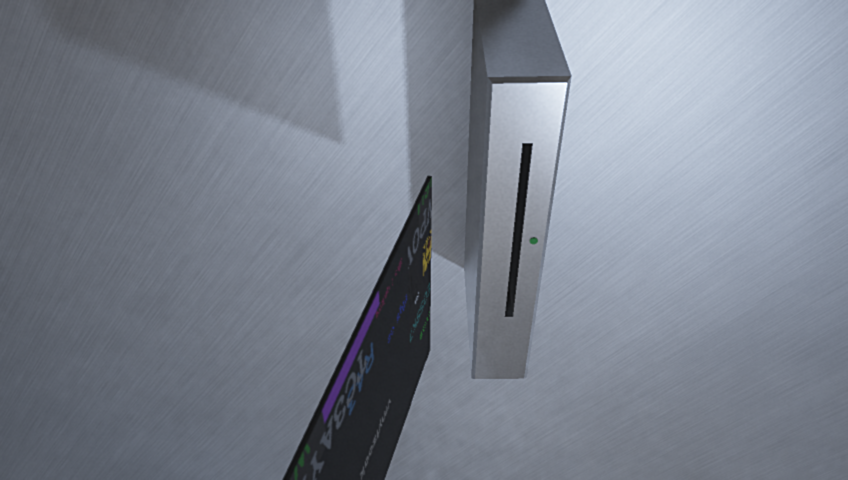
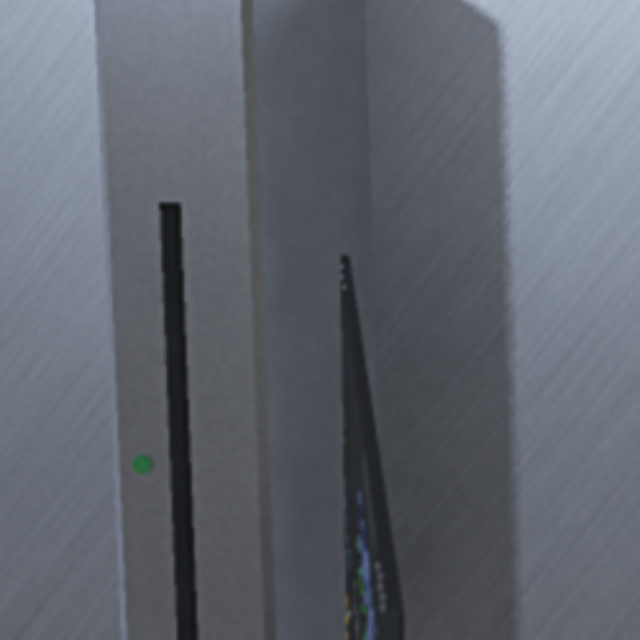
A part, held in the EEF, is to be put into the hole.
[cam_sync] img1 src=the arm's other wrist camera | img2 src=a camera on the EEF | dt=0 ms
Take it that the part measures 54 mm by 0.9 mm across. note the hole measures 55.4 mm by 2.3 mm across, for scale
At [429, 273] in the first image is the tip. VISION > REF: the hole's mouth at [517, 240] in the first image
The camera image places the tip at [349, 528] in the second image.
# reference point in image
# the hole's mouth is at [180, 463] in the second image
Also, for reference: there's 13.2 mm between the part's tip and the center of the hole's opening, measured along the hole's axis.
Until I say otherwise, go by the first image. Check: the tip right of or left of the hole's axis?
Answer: left
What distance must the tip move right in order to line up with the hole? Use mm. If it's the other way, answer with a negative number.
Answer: +21
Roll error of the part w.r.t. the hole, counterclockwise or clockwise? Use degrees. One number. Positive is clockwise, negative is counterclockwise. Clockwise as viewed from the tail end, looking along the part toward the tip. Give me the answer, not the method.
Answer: +1
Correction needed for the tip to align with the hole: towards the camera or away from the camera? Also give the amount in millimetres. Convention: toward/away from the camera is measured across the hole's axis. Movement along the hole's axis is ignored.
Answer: 4 mm away
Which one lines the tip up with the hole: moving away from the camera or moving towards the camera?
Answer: away
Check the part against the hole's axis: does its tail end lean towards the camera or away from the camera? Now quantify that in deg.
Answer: 2 deg towards
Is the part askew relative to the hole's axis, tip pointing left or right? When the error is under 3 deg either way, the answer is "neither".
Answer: right
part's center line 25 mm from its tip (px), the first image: [394, 360]
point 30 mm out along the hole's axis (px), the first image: [532, 338]
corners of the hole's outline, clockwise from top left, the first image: [522, 143], [532, 143], [513, 316], [504, 316]
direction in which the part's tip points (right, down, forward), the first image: [0.28, -0.64, 0.71]
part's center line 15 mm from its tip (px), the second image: [354, 587]
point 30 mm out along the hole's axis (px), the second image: [57, 575]
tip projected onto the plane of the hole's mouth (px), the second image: [381, 482]
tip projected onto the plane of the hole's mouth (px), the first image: [429, 234]
